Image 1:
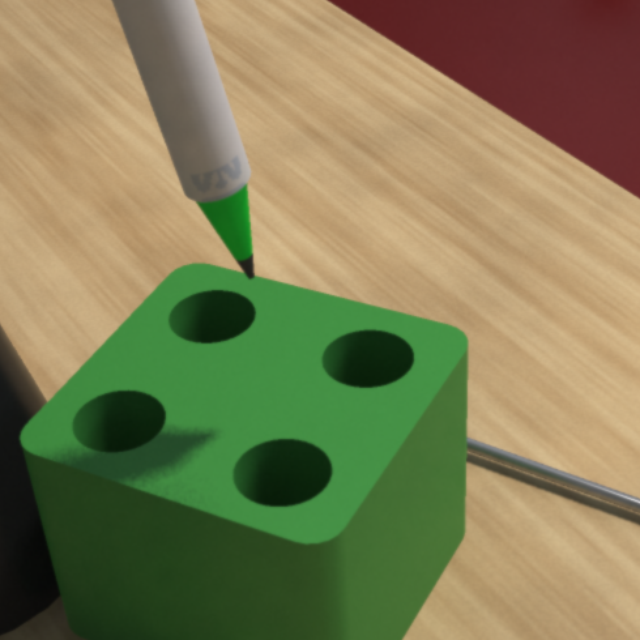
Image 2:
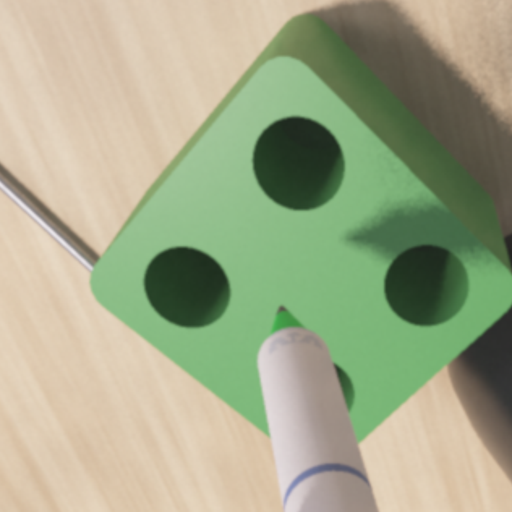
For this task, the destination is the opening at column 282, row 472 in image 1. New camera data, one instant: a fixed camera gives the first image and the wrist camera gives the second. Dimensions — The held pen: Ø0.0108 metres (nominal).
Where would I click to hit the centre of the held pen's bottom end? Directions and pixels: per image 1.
(251, 277)
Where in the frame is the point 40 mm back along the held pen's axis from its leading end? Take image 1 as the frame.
(174, 61)
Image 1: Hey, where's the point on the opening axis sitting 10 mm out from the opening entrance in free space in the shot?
(278, 427)
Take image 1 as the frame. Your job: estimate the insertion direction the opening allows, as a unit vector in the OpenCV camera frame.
[0.09, 0.73, 0.67]
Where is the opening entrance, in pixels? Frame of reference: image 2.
(298, 164)
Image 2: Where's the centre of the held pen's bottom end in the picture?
(281, 308)
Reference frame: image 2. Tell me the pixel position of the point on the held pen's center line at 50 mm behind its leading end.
(321, 472)
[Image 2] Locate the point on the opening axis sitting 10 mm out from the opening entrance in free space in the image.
(294, 180)
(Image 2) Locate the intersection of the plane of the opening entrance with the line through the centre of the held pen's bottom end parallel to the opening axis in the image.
(296, 246)
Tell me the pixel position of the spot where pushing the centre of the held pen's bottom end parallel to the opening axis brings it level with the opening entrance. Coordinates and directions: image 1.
(265, 414)
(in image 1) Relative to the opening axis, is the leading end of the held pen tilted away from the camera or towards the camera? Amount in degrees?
Away, 1.4°
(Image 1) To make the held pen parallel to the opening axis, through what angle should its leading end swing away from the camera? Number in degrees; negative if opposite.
-1.4
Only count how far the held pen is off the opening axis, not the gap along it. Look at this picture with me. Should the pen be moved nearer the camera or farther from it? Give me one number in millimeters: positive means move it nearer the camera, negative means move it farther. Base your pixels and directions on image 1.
+15.0 mm
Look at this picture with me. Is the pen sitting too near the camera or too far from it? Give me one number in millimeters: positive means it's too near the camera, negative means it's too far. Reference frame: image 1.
-15.0 mm
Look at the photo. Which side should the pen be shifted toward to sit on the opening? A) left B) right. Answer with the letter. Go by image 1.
B
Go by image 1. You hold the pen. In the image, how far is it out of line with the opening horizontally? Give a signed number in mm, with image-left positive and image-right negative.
+1.8 mm
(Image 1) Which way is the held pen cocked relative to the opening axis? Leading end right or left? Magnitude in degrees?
Right, 10.9°
